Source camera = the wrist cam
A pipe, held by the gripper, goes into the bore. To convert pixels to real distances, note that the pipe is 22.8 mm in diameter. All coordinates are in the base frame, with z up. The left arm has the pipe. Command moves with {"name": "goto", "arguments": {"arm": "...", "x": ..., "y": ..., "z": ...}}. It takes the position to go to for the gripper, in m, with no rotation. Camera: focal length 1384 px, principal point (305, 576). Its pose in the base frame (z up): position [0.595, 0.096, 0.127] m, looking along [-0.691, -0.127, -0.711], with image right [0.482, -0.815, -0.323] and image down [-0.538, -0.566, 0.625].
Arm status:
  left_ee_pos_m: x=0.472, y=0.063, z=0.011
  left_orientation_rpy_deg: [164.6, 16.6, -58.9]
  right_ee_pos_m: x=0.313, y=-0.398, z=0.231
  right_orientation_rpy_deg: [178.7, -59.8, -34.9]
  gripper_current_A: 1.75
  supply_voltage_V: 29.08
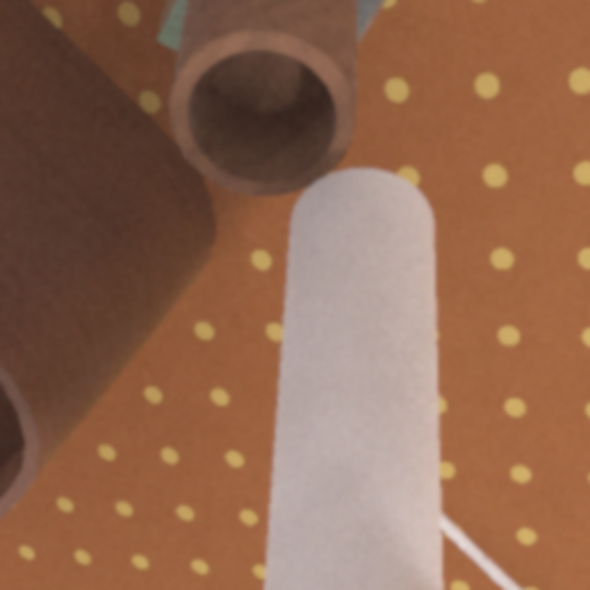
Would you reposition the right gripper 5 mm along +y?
{"name": "goto", "arguments": {"arm": "right", "x": 0.313, "y": -0.393, "z": 0.231}}

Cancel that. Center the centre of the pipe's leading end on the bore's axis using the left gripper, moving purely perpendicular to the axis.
{"name": "goto", "arguments": {"arm": "left", "x": 0.478, "y": 0.083, "z": 0.018}}
